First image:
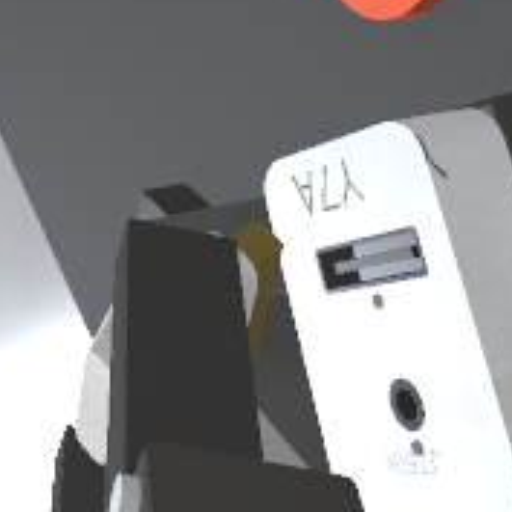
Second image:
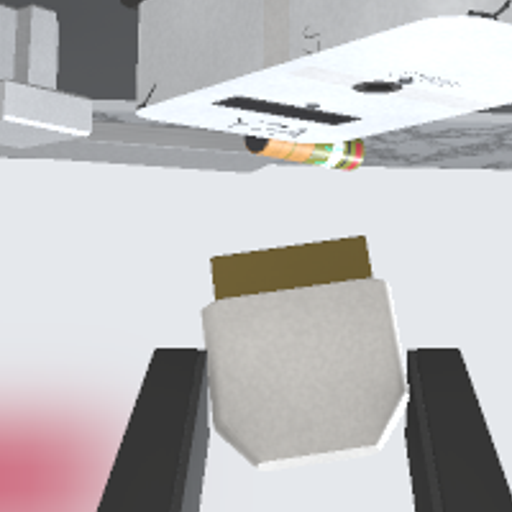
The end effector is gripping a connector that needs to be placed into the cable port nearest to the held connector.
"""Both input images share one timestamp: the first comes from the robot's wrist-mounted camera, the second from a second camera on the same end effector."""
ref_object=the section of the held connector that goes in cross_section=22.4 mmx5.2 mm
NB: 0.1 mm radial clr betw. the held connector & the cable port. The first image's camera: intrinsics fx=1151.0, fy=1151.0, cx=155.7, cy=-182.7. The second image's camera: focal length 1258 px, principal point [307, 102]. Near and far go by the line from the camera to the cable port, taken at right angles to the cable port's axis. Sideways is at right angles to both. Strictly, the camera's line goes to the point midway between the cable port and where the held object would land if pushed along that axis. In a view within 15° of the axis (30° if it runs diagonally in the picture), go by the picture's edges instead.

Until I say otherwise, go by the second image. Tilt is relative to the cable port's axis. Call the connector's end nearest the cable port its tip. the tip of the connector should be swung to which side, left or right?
right
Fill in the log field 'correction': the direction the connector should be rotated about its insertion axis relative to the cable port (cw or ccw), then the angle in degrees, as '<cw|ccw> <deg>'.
cw 39
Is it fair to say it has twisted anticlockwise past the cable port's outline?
Yes
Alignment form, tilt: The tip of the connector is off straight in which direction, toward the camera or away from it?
The tip is off straight by 15° away from the camera.
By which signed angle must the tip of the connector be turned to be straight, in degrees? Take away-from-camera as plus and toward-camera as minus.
-15°
